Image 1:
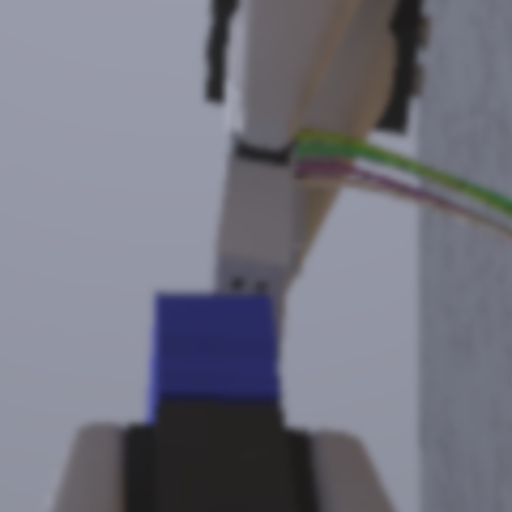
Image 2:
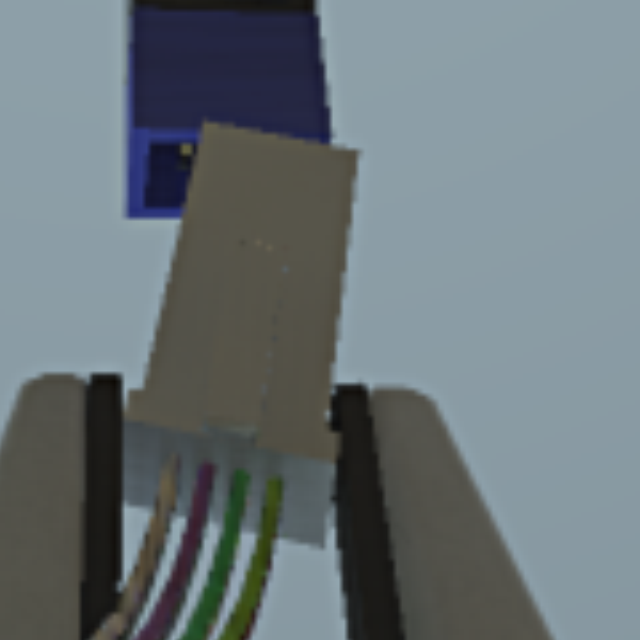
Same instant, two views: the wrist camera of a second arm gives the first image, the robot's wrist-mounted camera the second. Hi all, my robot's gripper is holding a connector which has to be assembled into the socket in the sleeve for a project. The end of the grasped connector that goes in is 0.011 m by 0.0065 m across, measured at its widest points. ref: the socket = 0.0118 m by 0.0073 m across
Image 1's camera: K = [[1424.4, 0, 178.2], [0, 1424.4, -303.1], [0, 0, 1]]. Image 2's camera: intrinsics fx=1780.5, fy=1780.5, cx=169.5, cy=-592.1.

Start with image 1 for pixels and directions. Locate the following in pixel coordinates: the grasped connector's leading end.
(246, 318)
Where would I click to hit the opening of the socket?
(207, 361)
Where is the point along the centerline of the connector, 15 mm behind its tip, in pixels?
(254, 236)
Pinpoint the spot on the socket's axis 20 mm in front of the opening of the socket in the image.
(199, 209)
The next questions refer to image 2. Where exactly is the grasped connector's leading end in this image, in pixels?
(277, 168)
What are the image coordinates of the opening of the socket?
(227, 177)
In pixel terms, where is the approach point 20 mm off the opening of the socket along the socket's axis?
(241, 454)
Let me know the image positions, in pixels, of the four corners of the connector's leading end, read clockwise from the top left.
(204, 117), (359, 147), (350, 217), (198, 188)
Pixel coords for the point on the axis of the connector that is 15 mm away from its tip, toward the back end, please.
(247, 344)
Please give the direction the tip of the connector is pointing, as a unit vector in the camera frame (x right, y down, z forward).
[0.18, -0.35, 0.92]
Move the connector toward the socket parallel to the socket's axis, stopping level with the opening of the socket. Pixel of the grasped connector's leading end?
(276, 149)
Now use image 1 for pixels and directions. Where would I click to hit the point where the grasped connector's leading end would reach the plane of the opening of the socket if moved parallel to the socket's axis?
(247, 332)
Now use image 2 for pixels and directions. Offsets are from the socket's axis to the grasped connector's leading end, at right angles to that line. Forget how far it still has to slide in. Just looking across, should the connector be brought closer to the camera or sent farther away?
farther away
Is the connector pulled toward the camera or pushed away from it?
pulled
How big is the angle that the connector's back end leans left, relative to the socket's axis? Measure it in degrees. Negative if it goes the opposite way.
11
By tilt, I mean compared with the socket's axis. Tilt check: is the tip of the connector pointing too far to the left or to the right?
right
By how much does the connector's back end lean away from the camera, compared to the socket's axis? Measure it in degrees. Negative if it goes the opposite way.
-9
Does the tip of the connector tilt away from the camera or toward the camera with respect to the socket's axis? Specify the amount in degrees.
Away, 9°
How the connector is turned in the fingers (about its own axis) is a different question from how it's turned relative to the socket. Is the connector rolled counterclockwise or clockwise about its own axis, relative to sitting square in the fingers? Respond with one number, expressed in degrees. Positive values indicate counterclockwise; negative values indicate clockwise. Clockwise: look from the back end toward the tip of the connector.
0
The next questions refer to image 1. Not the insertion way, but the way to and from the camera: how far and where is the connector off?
2.8 mm too close to the camera
